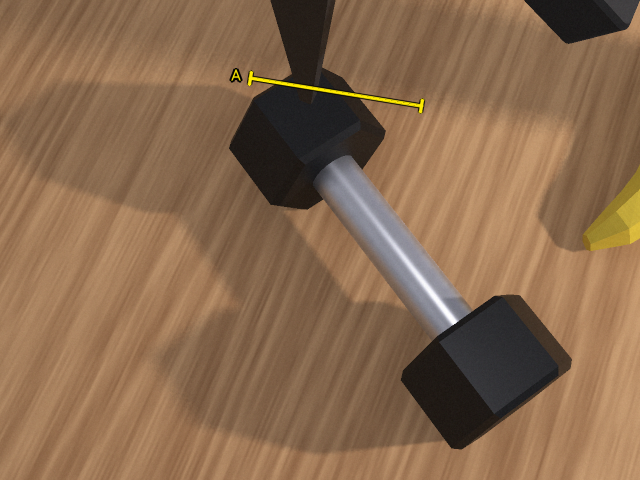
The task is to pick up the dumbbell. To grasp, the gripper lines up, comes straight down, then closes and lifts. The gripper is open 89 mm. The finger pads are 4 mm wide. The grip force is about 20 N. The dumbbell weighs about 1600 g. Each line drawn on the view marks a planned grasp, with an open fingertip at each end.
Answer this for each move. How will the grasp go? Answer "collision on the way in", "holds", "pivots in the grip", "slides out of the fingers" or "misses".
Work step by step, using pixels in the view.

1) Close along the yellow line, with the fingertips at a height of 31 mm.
Open fingertips: (250, 78) and (421, 106)
Way in: clear.
The fingers overlap it by 27 mm from their tips.
They meet a corner or a slope.
That's too steep for friction to hold.
Answer: slides out of the fingers
